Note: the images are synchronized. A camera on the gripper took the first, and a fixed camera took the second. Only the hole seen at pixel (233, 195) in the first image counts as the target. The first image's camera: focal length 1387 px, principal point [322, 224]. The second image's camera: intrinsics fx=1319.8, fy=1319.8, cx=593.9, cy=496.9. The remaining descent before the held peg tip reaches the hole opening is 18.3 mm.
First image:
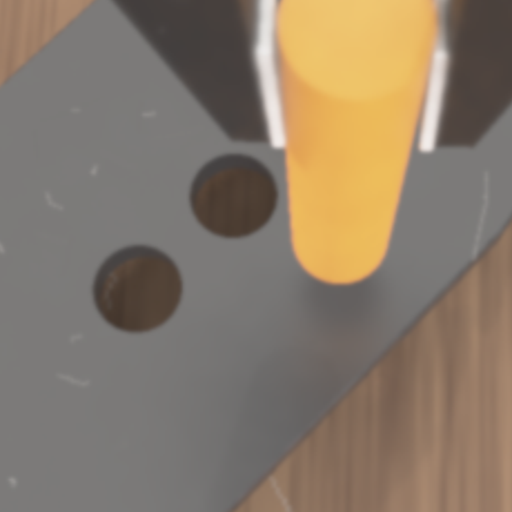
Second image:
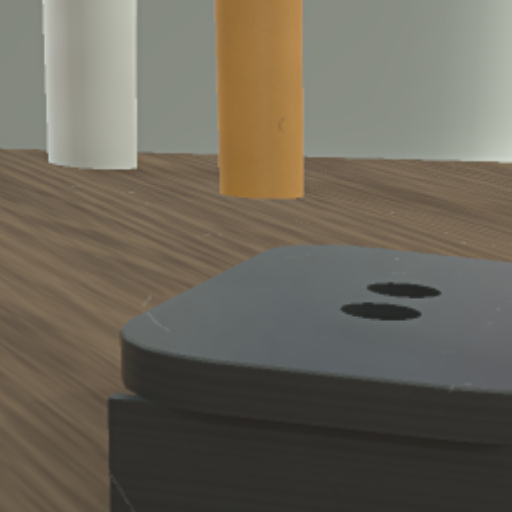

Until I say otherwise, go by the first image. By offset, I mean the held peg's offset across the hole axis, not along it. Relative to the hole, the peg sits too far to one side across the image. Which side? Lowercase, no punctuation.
right
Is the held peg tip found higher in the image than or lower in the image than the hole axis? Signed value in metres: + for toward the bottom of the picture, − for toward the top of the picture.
0.0115
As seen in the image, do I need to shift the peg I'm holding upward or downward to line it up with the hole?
upward
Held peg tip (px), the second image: [262, 194]
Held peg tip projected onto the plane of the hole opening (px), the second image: [260, 302]
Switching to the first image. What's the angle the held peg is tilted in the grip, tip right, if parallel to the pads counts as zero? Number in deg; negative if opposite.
-2
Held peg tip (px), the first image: [340, 236]
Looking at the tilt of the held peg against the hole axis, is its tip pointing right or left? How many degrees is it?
Left, 1°
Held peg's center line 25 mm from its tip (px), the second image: [259, 35]
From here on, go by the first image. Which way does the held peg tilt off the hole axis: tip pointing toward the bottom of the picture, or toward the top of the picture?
Up
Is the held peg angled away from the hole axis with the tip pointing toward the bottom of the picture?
No
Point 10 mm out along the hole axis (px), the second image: [383, 253]
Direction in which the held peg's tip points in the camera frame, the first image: [-0.01, 0.23, 0.97]
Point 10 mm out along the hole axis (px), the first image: [228, 177]
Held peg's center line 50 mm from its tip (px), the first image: [348, 135]
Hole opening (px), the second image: [381, 311]
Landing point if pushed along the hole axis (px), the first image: [340, 265]
